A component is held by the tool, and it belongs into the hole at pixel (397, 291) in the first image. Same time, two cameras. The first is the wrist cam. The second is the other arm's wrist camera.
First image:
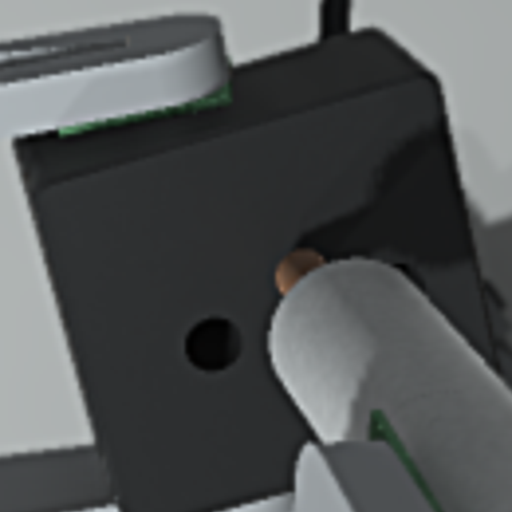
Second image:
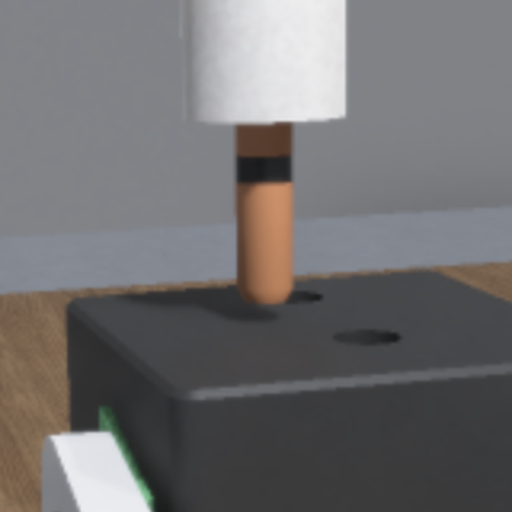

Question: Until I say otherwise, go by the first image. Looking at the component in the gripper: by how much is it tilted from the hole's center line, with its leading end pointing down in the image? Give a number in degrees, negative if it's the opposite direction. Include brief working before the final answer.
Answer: Leading end at (298, 270)
30 mm back along its center line: (413, 418)
If it were straight, that would be at (398, 414)
The difference has a component of 4.7 px down in the image
At about 13.29 px/mm, that's 4.7 / 13.29 = 0.4 mm
Its rear end leans asin(0.4 / 30) = 1° that way, so its leading end points up in the image
Answer: -1

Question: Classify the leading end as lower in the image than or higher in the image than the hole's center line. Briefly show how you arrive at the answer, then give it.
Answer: Leading end at (298, 270), hole at (397, 291)
Gap along the axis ≈ 1.7 mm
Pushed straight in, it lands at (293, 263)
Its miss has a component of 31.4 px up in the image
Scale that way ≈ 11.31 px/mm
Offset = 31.4 / 11.31 = 2.8 mm
Answer: higher

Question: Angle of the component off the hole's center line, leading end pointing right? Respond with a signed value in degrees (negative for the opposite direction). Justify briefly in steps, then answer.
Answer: Leading end at (298, 270)
30 mm back along its center line: (413, 418)
If it were straight, that would be at (398, 414)
The difference has a component of 15.6 px right
At about 14.1 px/mm, that's 15.6 / 14.1 = 1.1 mm
Its rear end leans asin(1.1 / 30) = 2° that way, so its leading end points left
Answer: -2

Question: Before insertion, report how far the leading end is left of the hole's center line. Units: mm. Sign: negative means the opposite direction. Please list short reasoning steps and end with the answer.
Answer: Leading end at (298, 270), hole at (397, 291)
Gap along the axis ≈ 1.7 mm
Pushed straight in, it lands at (293, 263)
Its miss has a component of 105.2 px left
Scale that way ≈ 11.78 px/mm
Offset = 105.2 / 11.78 = 8.9 mm
Answer: 8.9
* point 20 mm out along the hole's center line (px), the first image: (470, 382)
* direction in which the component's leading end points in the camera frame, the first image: [-0.12, -0.33, 0.94]
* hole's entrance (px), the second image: (292, 297)
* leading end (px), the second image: (265, 300)
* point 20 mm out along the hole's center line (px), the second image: (289, 56)
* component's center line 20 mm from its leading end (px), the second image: (263, 44)
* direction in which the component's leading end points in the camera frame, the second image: [0.04, 0.99, 0.14]
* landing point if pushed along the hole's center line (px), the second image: (265, 320)

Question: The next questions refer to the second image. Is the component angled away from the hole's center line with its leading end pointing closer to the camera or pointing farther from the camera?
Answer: closer
